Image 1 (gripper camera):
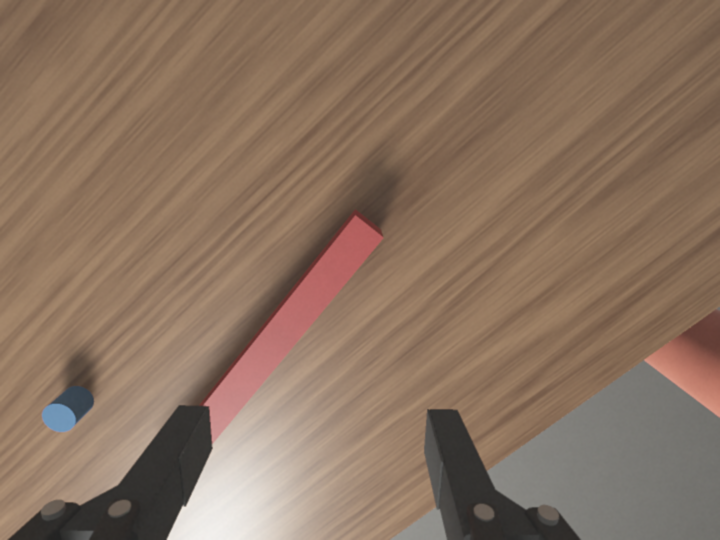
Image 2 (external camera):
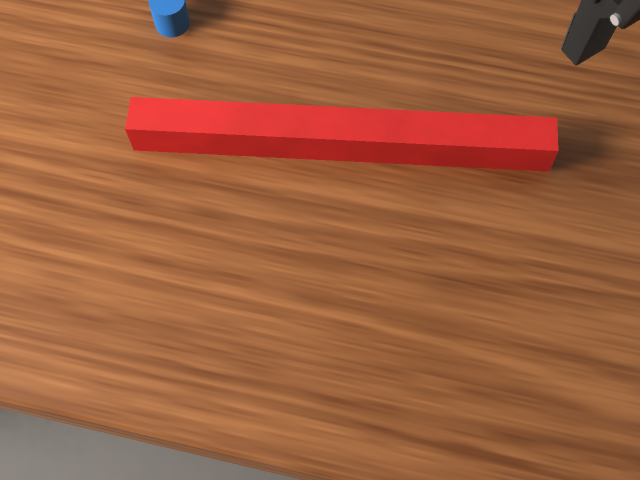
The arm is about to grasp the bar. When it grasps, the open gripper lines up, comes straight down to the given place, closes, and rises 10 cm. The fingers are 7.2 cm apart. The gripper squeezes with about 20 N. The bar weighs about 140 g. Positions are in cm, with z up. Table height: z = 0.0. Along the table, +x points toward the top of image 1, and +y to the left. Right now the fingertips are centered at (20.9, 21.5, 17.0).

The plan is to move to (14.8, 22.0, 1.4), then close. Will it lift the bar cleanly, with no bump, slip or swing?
No

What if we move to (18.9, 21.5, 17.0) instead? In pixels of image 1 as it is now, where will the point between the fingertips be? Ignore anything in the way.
(320, 478)

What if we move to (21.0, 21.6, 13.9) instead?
(320, 379)
